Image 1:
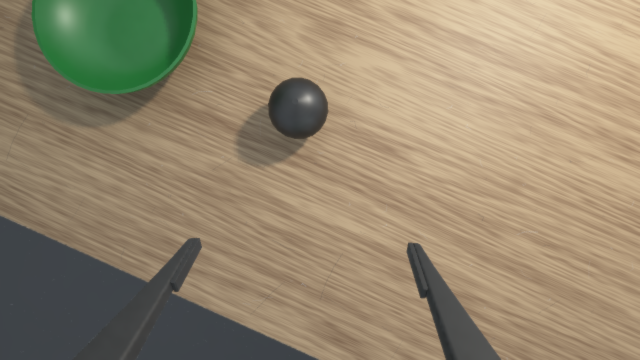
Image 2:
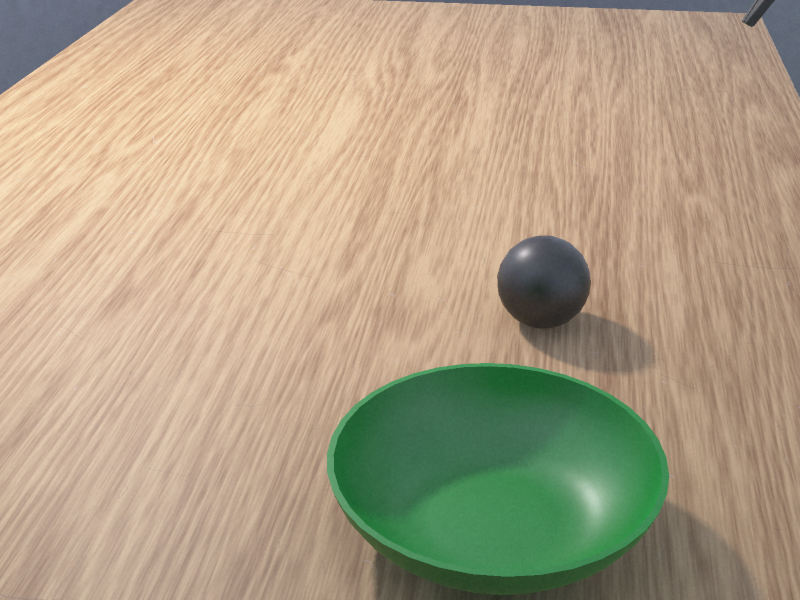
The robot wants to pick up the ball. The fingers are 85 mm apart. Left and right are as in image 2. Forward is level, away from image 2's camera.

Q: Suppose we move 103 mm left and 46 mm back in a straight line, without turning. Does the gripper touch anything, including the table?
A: No
